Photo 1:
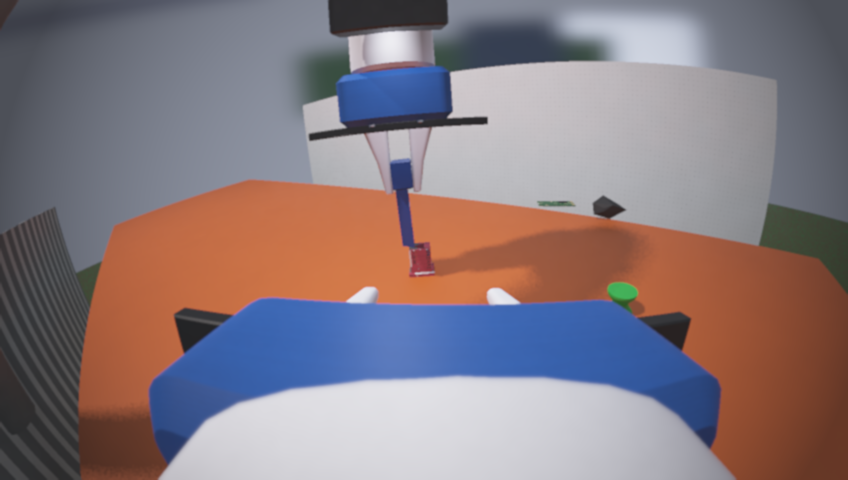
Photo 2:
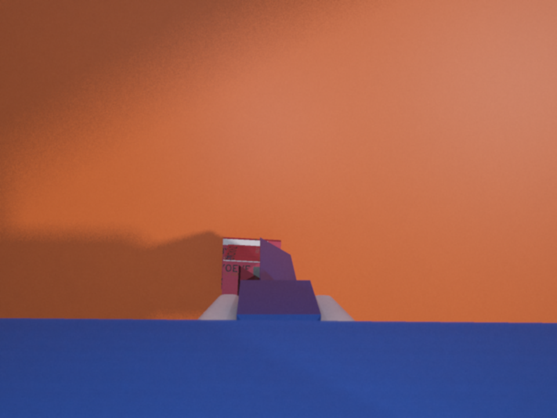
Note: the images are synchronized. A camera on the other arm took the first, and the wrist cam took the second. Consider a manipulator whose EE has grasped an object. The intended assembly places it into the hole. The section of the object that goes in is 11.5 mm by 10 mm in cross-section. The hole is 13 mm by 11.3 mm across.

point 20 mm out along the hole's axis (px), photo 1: [417, 224]
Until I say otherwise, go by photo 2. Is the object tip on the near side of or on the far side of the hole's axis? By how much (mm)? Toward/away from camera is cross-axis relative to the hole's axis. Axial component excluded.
12.4 mm to the near side
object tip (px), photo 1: [410, 245]
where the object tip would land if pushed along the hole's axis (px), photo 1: [411, 252]
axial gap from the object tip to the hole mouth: 6.6 mm
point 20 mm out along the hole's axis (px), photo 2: [246, 305]
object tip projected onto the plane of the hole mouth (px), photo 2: [270, 249]
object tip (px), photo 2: [270, 254]
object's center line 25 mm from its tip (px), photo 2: [272, 279]
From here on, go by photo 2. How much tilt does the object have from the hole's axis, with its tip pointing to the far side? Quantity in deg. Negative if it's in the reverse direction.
0
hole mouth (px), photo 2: [248, 284]
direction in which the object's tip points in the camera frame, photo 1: [0.09, 0.93, 0.35]
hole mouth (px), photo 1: [419, 246]
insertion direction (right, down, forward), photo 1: [0.07, 0.93, 0.36]
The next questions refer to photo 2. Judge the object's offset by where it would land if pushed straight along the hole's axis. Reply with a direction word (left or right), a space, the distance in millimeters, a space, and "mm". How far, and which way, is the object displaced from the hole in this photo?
right 6.5 mm
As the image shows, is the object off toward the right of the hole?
Yes
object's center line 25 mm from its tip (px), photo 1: [406, 216]
